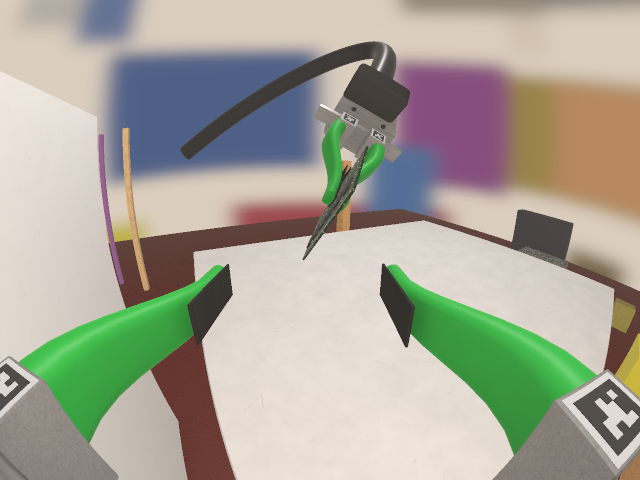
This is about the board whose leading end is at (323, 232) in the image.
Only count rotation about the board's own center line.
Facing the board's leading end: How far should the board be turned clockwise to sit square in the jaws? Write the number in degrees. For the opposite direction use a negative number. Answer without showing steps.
+3
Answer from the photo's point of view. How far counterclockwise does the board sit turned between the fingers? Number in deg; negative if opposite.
+3
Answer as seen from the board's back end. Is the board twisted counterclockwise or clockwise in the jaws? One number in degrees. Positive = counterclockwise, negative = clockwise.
-3
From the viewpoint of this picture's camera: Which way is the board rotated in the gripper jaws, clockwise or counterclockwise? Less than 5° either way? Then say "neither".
neither
